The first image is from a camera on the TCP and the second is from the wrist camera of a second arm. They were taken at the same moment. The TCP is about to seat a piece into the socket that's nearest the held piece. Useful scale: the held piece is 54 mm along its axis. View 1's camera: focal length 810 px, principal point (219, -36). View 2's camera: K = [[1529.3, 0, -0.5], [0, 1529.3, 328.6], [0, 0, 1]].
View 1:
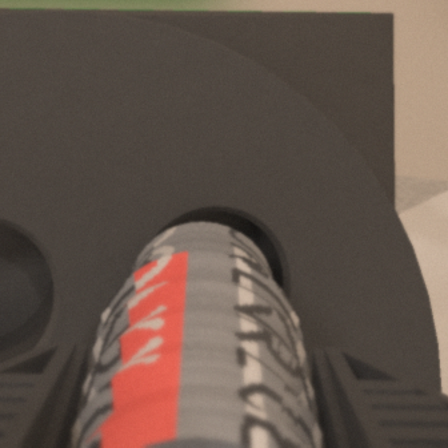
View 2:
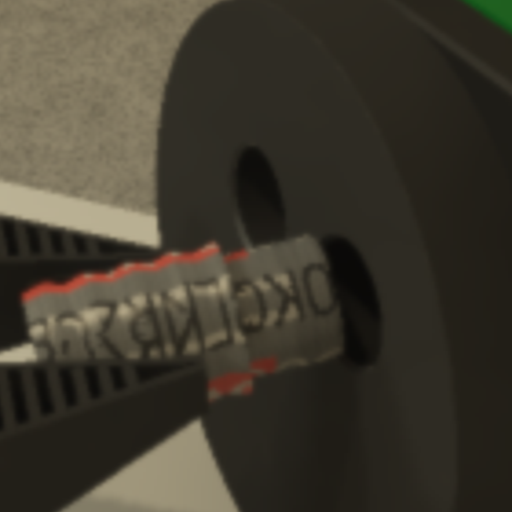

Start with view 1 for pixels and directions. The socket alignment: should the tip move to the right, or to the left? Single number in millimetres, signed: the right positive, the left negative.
2.6

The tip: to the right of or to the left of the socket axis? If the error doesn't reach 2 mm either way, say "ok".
left

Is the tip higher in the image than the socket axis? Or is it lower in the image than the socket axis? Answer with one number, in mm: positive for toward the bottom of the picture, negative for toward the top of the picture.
-0.9

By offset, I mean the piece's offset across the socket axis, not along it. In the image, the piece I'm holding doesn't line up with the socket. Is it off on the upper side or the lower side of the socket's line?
upper

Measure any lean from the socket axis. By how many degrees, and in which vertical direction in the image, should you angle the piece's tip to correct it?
9.0° down

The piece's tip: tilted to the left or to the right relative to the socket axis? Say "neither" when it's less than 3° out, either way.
right

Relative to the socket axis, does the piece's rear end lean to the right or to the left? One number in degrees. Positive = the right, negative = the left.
-11.6

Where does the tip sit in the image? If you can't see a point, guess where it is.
(201, 289)

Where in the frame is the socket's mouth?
(213, 288)

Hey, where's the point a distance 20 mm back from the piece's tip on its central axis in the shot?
(199, 361)

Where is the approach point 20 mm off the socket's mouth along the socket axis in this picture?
(243, 334)

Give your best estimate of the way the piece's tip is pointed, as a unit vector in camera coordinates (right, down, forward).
[-0.01, -0.08, 1.00]

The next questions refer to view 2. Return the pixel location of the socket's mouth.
(346, 303)

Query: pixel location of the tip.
(325, 295)

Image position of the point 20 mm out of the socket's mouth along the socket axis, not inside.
(245, 327)

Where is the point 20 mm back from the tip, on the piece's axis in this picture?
(218, 321)

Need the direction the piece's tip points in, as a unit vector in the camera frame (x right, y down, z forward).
[0.97, -0.23, -0.04]

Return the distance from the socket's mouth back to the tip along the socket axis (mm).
2.9

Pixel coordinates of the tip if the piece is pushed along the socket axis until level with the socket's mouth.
(339, 292)

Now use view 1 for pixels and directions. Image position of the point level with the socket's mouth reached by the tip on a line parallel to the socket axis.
(197, 283)

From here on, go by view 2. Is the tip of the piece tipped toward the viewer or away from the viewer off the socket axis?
toward

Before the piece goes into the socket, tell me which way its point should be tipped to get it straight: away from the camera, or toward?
Away
